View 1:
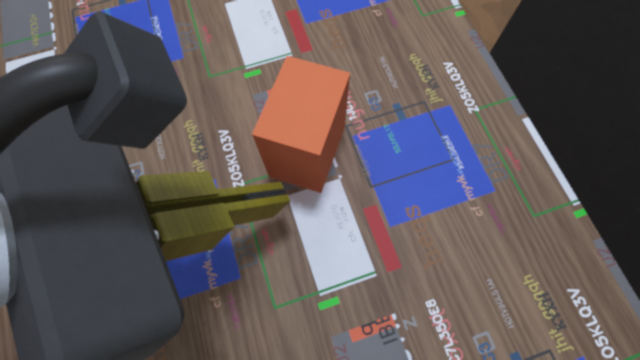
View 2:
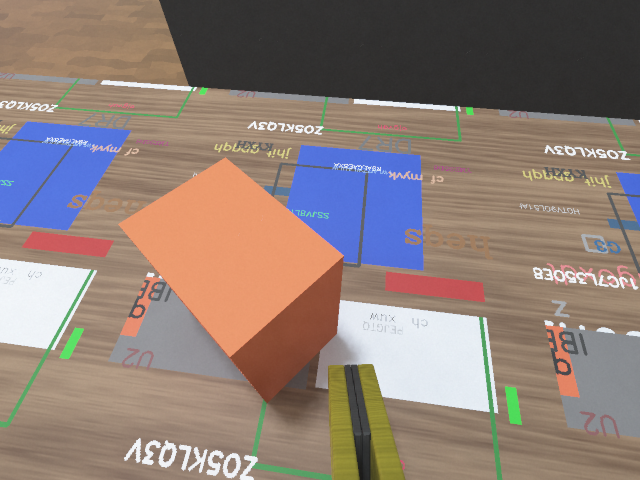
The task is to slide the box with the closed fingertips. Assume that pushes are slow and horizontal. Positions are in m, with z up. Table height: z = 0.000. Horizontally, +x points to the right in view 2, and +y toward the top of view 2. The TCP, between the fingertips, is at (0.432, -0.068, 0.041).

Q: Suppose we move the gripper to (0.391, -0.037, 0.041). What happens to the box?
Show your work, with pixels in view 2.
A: The push goes from (350, 393) to (246, 308).
In view 2, it goes mostly left.
The center of mass is at (247, 288).
The push's line passes below the center of mass.
Pushing left, below the center of mass, turns it clockwise.
Answer: It slides, and turns clockwise by about 15° (seen from above).

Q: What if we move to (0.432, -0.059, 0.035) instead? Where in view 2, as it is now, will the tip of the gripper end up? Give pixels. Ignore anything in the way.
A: (348, 368)

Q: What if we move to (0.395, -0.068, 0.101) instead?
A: (195, 339)

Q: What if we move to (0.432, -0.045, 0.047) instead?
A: (348, 322)

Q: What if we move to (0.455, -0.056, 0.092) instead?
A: (453, 301)

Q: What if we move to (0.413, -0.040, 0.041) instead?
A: (299, 315)

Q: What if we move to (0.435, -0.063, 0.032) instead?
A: (357, 382)

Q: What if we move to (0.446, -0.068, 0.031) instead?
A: (387, 398)
